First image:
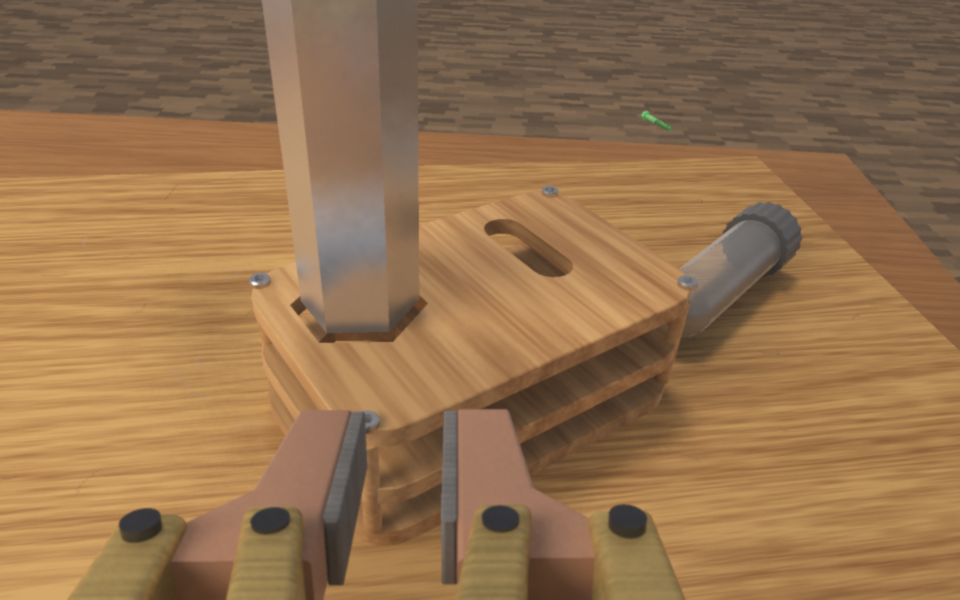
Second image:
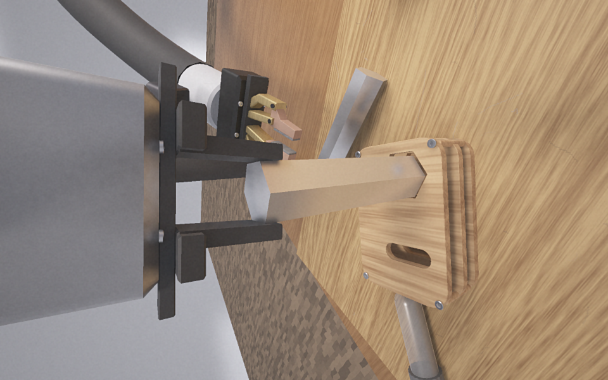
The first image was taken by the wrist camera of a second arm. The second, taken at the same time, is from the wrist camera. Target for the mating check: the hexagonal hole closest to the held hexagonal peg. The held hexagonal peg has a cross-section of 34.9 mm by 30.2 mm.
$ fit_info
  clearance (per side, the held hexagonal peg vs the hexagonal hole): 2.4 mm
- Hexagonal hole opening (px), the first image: [359, 304]
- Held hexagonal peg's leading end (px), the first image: [360, 300]
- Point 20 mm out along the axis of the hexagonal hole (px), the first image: [355, 247]
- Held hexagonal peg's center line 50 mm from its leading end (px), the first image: [349, 143]
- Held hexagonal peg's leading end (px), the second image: [403, 176]
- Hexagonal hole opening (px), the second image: [402, 175]
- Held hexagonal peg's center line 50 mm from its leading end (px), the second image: [356, 181]
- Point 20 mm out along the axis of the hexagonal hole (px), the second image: [385, 177]
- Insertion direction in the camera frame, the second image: [0.84, -0.10, 0.54]
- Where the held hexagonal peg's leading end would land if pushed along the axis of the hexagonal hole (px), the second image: [403, 176]
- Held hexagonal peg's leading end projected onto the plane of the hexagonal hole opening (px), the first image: [360, 300]
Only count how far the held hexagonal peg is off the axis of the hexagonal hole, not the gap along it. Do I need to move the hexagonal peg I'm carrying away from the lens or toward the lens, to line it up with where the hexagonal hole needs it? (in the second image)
I need to move it away from the lens.
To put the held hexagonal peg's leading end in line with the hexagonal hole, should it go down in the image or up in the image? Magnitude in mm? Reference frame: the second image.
Up, 1 mm
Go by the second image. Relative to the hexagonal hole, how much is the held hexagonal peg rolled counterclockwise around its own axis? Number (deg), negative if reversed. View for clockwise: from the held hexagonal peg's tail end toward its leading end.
0
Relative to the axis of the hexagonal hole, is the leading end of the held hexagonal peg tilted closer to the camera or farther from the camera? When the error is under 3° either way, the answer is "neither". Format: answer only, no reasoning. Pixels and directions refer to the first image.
neither
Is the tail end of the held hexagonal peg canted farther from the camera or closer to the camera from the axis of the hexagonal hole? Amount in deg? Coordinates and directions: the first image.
0°
